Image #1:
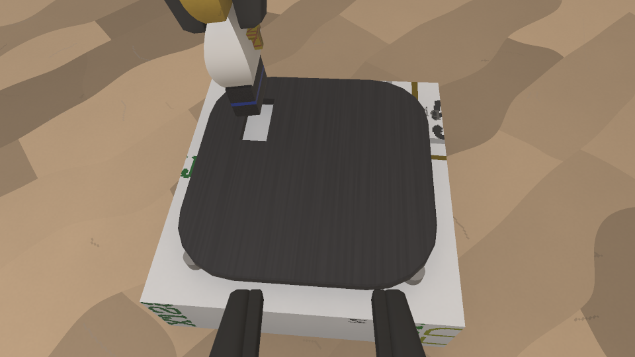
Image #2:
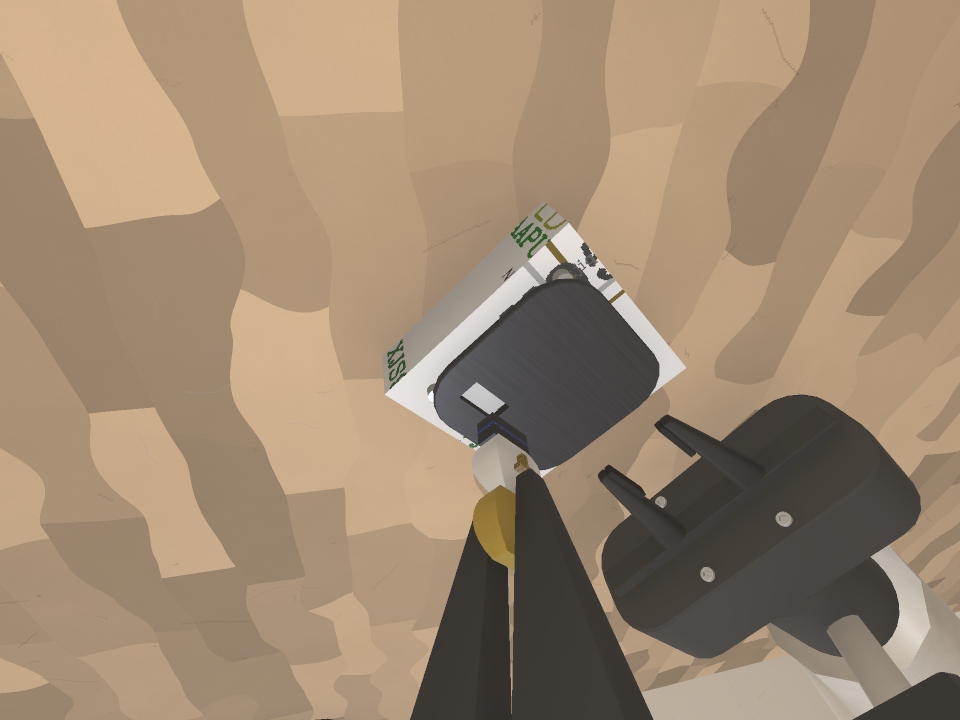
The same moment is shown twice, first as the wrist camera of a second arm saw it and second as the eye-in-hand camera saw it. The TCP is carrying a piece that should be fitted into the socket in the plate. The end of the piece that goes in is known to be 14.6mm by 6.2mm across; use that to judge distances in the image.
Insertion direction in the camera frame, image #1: [0.04, 0.55, 0.83]
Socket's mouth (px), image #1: (257, 118)
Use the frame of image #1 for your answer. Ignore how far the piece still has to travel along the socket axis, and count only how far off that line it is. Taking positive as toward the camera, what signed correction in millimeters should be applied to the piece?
-3 mm
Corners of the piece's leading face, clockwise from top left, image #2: (478, 423), (492, 411), (524, 434), (510, 445)
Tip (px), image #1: (252, 97)
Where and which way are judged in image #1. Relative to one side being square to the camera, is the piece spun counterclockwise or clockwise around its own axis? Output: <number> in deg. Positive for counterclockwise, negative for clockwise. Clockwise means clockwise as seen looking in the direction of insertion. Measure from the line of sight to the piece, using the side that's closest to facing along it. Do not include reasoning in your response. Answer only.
-20
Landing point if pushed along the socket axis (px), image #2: (493, 404)
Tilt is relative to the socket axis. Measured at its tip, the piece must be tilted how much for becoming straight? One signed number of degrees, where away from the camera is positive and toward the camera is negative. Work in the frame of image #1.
+8°
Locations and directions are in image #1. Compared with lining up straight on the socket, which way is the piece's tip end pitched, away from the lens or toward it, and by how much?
Toward the lens, 8°
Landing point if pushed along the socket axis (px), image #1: (259, 126)
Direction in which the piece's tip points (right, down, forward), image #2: [-0.05, -0.58, 0.81]
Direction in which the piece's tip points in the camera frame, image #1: [0.15, 0.64, 0.76]
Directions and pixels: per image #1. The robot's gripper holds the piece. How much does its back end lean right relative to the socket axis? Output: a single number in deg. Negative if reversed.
-5
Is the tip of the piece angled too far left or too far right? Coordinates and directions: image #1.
Too far right
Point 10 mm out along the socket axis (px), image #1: (251, 93)
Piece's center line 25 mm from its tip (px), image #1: (220, 5)
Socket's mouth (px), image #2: (484, 402)
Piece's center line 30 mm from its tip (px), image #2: (512, 518)
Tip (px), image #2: (501, 429)
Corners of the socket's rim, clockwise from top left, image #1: (249, 97), (274, 98), (266, 141), (239, 139)
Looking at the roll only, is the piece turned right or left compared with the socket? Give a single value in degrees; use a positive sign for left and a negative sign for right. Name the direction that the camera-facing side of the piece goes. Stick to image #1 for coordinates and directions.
-3
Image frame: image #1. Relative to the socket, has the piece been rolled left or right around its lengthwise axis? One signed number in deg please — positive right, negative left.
+3
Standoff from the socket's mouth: 11 mm
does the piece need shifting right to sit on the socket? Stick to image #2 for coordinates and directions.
no
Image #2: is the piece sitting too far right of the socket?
yes
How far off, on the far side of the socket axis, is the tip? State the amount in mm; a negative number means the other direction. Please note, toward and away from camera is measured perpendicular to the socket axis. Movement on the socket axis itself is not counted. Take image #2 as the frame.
+2
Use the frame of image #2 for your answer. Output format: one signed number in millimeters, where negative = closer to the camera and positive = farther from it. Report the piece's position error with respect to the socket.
2
